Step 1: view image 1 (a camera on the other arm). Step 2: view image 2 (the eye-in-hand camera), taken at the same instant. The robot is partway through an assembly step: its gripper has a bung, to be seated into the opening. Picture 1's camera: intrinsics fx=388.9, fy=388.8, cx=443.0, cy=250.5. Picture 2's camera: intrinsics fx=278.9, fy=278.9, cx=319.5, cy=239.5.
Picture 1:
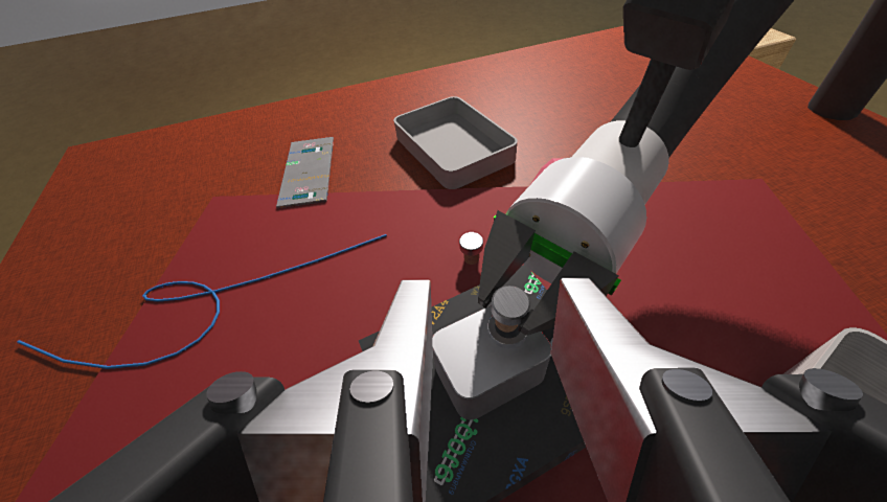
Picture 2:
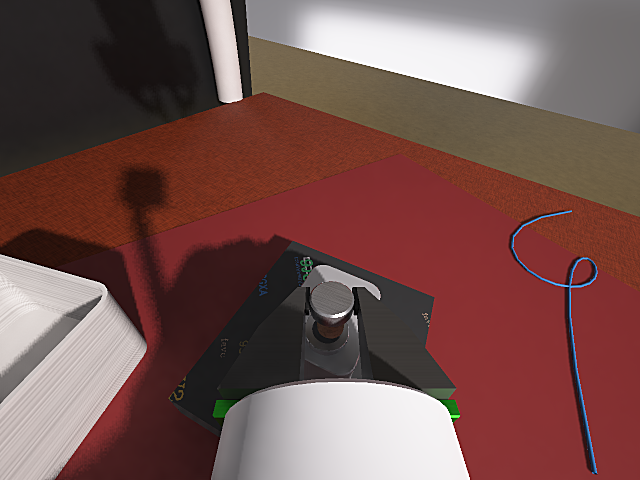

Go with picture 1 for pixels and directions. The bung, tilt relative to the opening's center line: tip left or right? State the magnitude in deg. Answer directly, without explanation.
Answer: 3° left

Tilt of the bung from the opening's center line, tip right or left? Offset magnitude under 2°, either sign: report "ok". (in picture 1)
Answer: left

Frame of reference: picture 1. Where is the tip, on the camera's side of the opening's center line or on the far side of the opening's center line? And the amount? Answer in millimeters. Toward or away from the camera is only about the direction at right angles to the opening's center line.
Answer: 1 mm to the far side

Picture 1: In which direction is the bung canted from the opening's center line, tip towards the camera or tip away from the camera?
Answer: away

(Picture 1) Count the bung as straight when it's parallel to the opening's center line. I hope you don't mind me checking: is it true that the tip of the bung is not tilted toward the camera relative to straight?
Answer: Yes
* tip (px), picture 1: [506, 321]
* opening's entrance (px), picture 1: [508, 326]
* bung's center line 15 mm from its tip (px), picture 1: [509, 310]
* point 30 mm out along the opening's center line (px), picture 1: [510, 300]
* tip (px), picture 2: [330, 326]
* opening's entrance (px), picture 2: [326, 329]
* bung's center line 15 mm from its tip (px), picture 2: [331, 310]
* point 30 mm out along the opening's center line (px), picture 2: [333, 300]
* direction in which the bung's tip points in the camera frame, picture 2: [0.00, 0.75, 0.66]
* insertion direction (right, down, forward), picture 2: [-0.09, 0.71, 0.70]
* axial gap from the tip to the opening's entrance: 5 mm
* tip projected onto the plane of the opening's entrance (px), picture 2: [329, 330]
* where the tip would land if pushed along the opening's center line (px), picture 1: [506, 324]
